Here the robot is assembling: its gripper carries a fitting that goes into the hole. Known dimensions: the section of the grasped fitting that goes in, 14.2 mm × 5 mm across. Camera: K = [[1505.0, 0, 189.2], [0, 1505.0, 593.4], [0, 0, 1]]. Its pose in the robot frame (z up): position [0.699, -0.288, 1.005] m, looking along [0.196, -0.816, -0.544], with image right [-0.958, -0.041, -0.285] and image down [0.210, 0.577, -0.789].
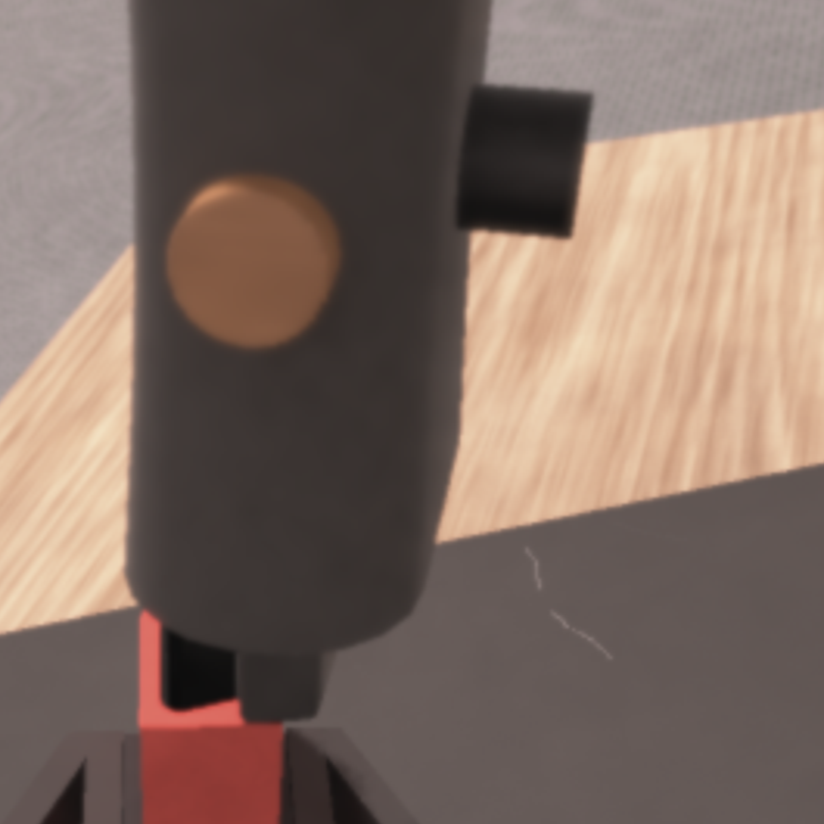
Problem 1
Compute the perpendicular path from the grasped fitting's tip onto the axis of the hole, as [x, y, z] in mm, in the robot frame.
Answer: [5.8, -2.9, 1.7]
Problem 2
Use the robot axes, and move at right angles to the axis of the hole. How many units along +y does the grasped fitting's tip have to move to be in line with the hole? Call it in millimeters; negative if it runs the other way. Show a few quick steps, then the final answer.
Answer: Move right ≈ -6.1 mm, along [-0.96, 0.01, -0.28]
Move farther from the camera ≈ 2.8 mm, along [-0.01, -1.00, -0.01]
y: -6.1 × 0.01 + 2.8 × -1.0 = -2.9 mm
So: -2.9
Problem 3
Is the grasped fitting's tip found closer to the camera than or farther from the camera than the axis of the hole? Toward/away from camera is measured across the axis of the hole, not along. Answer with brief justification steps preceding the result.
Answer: Tip at (296, 665), hole at (207, 640)
Gap along the axis ≈ 0.1 mm
Pushed straight in, it lands at (296, 667)
Its miss has a component of 25.0 px closer to the camera
Scale that way ≈ 8.83 px/mm
Offset = 25.0 / 8.83 = 2.8 mm
So: Closer
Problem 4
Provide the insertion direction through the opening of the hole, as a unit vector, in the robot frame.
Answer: [0.28, 0.01, -0.96]
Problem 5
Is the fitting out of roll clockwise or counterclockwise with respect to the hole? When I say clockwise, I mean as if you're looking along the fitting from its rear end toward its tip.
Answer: Clockwise
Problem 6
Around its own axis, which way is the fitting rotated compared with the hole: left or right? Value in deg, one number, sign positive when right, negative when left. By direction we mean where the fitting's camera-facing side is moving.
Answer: -16
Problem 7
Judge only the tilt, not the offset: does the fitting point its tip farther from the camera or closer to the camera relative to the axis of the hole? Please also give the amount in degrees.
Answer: 0°
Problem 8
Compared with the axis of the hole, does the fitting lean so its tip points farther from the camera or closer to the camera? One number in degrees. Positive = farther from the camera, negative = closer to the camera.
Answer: 0
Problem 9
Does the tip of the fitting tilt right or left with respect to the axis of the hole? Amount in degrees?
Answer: 0°
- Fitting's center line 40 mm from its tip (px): (324, 57)
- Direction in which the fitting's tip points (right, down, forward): [0.00, 0.82, 0.57]
